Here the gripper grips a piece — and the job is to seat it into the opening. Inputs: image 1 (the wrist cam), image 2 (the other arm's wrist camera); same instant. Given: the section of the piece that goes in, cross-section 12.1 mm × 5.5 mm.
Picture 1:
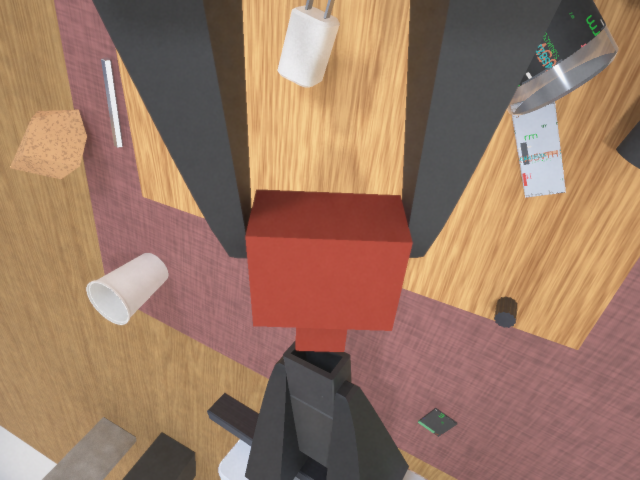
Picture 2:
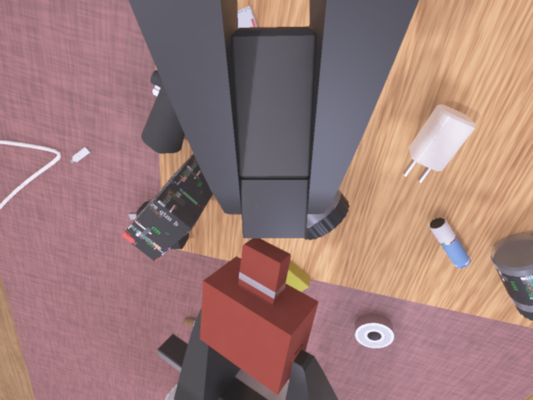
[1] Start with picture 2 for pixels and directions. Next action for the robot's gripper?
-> Swing the piece's tail end 8 deg to the right, pivoting on its tip. Roll it 33 deg clockwise, as seen from its tail end. Move the piece 2.0 mm to the right and 0.5 mm further from the camera. Then push it straight in.
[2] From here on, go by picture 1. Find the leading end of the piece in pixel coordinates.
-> (320, 342)
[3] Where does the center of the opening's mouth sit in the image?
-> (316, 355)
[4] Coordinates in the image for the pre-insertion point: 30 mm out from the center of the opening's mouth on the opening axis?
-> (306, 264)
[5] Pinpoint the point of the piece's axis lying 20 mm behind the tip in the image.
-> (323, 286)
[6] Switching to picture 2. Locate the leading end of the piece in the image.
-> (267, 248)
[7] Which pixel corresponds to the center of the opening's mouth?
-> (274, 227)
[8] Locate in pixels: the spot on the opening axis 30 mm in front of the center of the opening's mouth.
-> (274, 311)
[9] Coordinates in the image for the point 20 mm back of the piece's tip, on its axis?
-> (258, 303)
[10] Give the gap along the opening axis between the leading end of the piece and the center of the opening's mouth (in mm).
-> 6.4
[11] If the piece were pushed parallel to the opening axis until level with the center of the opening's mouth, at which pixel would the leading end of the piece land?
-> (266, 228)
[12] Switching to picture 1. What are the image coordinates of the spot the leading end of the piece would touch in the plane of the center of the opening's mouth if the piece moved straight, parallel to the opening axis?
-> (321, 359)
